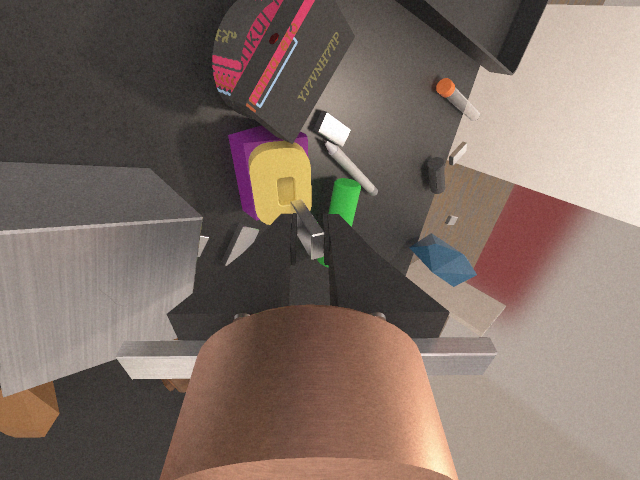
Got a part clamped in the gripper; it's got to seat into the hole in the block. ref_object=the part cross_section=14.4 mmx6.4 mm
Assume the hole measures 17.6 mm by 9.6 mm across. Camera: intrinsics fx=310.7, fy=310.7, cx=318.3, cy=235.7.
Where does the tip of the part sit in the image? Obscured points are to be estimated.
[296, 211]
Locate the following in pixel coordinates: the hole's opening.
[286, 192]
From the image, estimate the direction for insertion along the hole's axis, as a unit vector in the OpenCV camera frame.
[-0.24, -0.61, 0.76]
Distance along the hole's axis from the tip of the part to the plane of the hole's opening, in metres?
0.0203 m
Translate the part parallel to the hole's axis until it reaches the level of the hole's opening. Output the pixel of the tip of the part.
[289, 191]
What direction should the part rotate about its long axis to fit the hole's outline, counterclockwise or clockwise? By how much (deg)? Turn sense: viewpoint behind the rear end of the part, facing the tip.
Counterclockwise, 2.3°
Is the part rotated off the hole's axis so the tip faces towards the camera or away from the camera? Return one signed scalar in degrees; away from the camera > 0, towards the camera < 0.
-1.9
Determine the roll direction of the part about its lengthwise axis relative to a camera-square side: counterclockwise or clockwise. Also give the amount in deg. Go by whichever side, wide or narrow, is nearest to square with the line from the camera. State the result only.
Clockwise, 25.4°
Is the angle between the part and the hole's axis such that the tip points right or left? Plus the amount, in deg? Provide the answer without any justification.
Left, 8.4°
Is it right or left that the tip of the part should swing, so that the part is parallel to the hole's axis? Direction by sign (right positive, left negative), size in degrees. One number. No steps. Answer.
8.4
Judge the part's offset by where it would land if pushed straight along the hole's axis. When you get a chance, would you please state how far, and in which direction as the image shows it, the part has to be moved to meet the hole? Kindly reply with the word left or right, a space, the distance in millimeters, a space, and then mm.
left 1.7 mm
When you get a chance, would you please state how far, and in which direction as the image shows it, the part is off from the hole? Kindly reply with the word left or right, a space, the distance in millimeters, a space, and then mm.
right 1.7 mm
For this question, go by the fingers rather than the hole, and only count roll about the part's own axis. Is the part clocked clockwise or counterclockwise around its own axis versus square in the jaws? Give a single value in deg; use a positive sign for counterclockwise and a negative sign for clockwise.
-0.8
